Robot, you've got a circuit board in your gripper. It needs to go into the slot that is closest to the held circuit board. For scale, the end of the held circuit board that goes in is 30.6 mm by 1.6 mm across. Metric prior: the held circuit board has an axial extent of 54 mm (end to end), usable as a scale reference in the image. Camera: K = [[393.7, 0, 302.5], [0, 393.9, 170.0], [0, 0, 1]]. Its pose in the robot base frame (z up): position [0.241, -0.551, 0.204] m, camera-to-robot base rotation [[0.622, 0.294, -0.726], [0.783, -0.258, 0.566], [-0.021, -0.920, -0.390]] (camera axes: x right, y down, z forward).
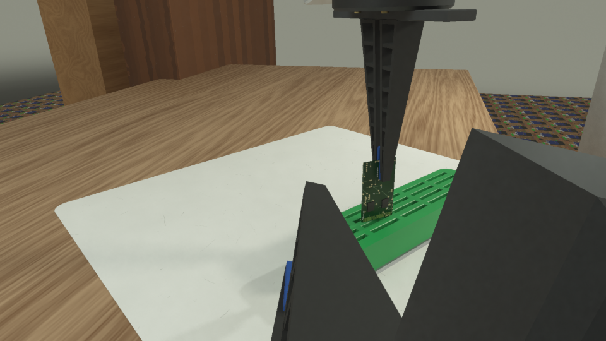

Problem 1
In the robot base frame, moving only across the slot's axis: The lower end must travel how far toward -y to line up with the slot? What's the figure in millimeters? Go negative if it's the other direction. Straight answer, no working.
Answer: 0

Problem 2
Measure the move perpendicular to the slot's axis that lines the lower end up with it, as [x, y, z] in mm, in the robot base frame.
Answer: [-0.3, 0.0, 0.0]

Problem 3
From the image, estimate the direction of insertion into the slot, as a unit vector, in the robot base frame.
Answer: [0.00, 0.00, -1.00]

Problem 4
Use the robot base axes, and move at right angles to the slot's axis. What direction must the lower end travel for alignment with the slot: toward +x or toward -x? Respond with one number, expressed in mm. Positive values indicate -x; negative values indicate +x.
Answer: 0

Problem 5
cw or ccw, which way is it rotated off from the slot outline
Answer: cw

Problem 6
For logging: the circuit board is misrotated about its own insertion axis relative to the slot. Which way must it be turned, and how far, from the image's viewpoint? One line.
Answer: counterclockwise 15 degrees

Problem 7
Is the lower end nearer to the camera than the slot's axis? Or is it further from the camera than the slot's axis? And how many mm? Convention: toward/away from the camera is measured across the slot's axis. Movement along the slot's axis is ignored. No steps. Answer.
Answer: 0 mm

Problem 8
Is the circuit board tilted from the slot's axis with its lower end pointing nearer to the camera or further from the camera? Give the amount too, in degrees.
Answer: 0°
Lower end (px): [376, 218]
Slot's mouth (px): [376, 220]
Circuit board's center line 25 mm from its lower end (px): [378, 192]
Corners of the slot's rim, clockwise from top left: [361, 225], [387, 213], [390, 215], [364, 227]
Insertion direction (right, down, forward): [0.02, 0.92, 0.39]
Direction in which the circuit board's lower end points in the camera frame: [0.03, 0.92, 0.39]
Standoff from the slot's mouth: 2 mm
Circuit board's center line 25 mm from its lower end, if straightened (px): [378, 192]
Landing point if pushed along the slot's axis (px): [376, 220]
